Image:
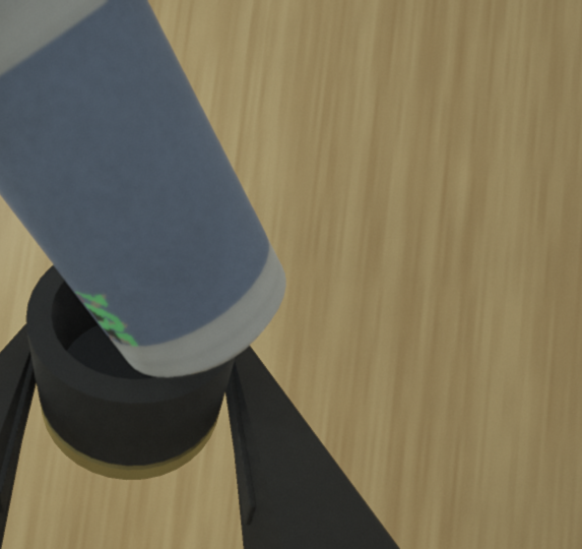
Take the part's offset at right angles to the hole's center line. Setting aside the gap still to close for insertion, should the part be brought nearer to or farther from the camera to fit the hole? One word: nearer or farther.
farther

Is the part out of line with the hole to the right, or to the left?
right

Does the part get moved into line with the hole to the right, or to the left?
left

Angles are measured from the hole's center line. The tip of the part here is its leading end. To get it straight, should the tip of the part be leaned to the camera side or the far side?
Lean it 9.2° to the far side.

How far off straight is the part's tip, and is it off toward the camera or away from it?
9.2°, toward the camera

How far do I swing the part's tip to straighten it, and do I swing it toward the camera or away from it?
9.2°, away from the camera

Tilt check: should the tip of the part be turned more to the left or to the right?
left
